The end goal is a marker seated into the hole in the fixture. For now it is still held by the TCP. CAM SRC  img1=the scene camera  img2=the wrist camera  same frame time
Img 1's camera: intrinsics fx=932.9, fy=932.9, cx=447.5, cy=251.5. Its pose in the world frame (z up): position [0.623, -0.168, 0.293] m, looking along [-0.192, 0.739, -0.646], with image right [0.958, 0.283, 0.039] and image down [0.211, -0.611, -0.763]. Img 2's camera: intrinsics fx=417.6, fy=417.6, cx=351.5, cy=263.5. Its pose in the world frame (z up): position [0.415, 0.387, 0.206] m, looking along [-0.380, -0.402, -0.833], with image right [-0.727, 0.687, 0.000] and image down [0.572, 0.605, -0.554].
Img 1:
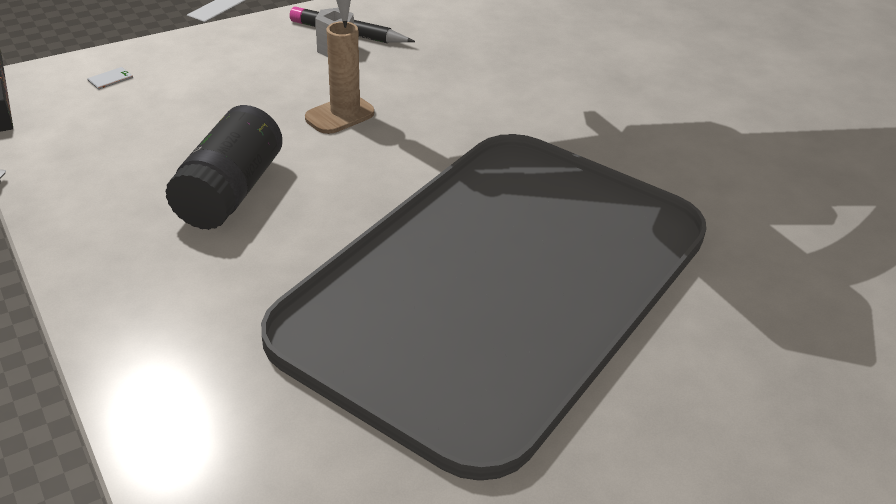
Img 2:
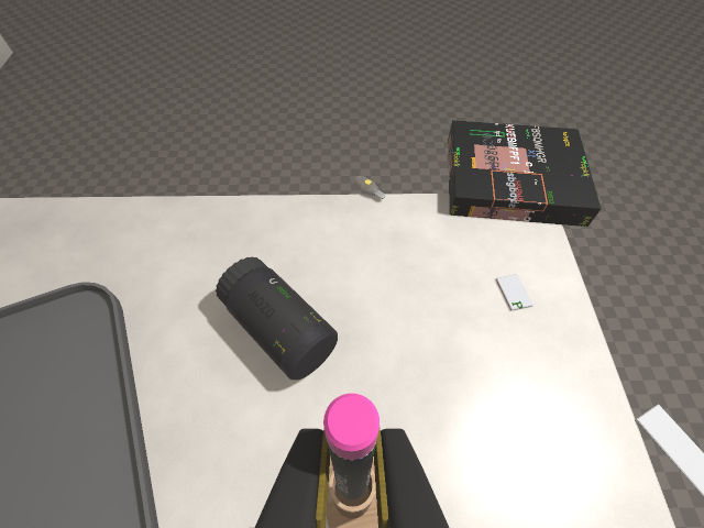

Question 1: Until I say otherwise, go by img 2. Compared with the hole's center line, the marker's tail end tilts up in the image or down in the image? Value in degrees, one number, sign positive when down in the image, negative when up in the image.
-2
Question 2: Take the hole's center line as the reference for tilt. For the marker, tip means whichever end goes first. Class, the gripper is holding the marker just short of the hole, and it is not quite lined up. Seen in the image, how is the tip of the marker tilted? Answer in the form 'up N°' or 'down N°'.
down 2°
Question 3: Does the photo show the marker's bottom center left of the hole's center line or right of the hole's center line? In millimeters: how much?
0.0 mm
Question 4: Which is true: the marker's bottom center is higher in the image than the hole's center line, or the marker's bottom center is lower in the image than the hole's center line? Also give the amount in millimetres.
lower, 2.3 mm
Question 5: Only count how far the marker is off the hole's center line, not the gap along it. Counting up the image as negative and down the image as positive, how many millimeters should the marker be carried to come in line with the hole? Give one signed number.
-2.3 mm
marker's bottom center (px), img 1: [345, 27]
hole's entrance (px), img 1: [342, 28]
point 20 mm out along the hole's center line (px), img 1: [341, 0]
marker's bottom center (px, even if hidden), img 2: [352, 489]
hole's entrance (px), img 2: [352, 483]
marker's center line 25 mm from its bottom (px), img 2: [352, 480]
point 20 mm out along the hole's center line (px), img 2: [352, 478]
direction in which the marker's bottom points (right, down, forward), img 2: [0.00, 0.58, 0.81]
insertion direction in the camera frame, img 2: [0.00, 0.55, 0.83]
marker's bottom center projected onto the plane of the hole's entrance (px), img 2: [352, 489]
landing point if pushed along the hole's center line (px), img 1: [345, 27]
